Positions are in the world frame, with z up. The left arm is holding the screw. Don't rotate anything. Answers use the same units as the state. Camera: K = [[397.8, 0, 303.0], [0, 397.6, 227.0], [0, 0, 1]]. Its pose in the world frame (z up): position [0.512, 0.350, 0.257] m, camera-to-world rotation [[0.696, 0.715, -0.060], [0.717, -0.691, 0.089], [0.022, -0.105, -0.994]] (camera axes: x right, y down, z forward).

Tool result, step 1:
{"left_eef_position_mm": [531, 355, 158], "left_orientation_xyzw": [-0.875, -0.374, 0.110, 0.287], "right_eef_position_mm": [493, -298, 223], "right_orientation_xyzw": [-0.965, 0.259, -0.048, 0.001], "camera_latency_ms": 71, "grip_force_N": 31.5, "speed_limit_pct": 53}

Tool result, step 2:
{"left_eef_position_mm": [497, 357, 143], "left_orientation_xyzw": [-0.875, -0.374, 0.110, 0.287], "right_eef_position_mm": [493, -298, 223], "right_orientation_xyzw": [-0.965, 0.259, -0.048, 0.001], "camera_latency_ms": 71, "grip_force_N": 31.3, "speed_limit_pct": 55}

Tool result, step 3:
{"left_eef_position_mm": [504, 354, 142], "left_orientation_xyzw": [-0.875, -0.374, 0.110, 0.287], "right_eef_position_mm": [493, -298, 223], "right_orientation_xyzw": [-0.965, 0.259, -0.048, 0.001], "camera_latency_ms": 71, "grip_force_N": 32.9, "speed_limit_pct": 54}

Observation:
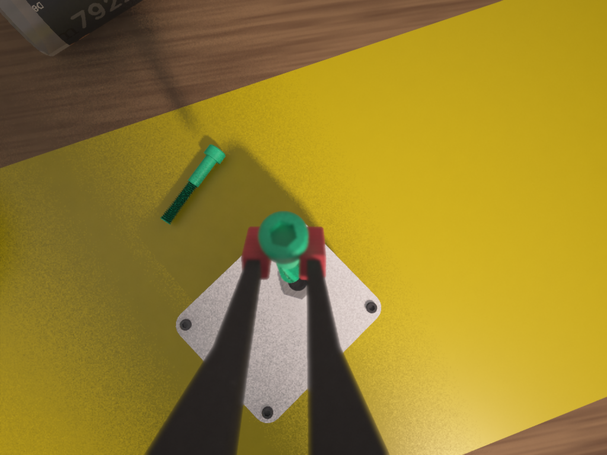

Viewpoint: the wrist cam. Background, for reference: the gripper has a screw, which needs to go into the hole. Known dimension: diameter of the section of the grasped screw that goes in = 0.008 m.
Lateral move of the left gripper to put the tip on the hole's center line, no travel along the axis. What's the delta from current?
[5, -1, 0]
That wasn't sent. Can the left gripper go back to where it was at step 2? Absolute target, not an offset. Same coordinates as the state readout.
[497, 357, 143]
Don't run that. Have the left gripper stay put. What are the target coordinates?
[504, 354, 142]
